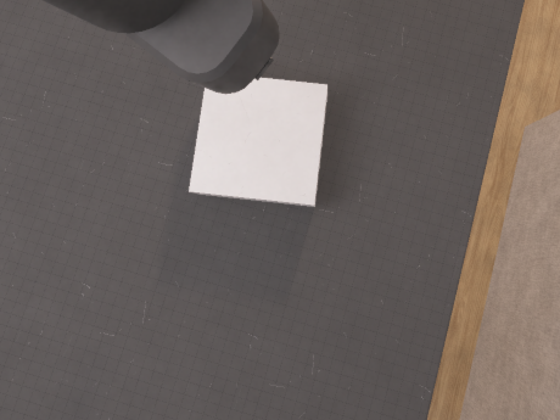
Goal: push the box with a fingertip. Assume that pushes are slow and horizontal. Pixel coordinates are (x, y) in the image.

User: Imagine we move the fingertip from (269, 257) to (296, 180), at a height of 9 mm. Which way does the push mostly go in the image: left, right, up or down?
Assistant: up

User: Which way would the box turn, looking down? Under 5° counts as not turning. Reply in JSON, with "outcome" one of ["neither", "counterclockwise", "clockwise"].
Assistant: {"outcome": "counterclockwise"}
